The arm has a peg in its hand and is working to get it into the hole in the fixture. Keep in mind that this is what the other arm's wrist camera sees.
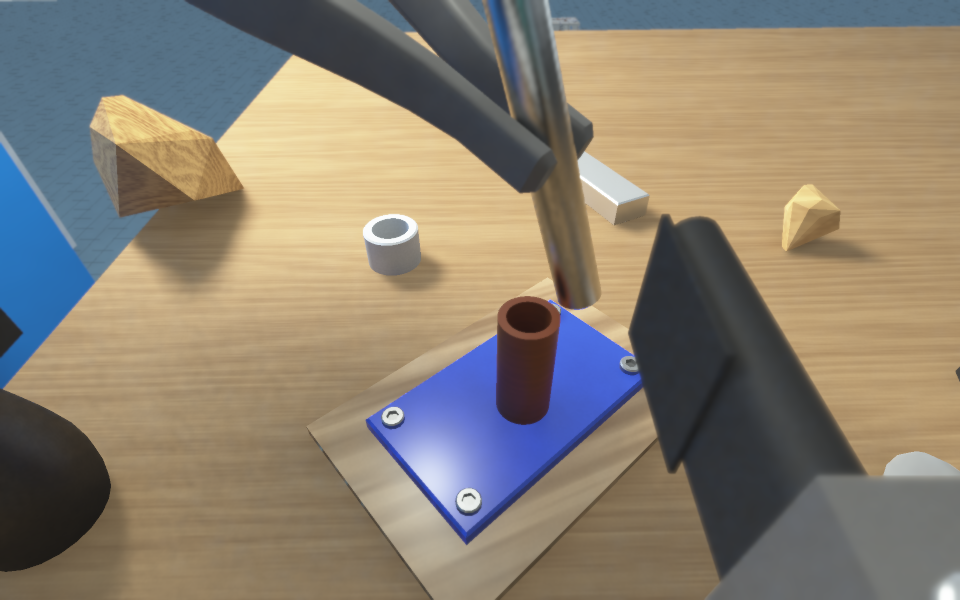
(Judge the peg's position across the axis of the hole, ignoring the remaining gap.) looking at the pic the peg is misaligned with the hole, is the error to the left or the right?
to the right

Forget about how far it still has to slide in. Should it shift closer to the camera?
Yes

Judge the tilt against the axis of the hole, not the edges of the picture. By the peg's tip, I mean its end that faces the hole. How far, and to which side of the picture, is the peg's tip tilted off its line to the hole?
16° to the right

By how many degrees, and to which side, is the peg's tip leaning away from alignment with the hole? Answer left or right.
16 degrees, right
